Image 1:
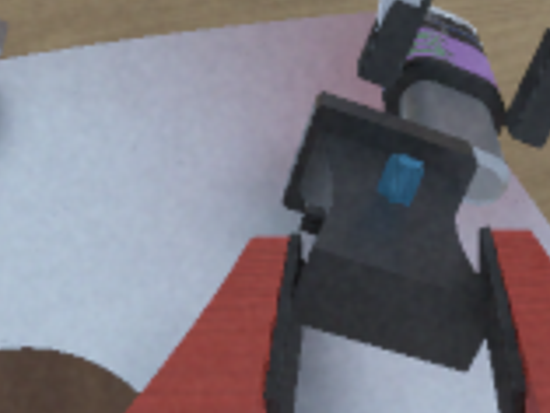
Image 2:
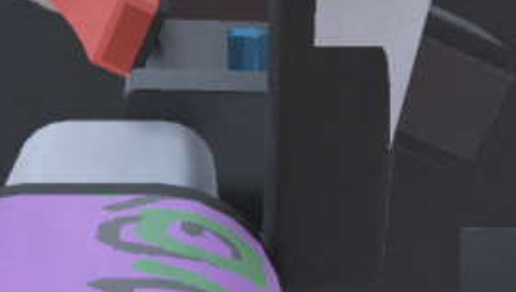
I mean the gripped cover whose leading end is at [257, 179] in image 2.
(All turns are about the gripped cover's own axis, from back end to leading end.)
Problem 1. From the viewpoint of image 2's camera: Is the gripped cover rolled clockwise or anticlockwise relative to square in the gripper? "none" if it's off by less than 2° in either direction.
Anticlockwise
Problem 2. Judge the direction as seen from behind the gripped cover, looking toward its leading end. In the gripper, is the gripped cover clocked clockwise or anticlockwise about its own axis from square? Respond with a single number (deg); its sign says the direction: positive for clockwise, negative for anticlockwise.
23
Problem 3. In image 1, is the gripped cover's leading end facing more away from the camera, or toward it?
Away
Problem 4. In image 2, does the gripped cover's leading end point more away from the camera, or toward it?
Toward
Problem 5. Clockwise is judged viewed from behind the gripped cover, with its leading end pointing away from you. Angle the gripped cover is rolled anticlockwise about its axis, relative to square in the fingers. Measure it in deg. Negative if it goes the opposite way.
-23
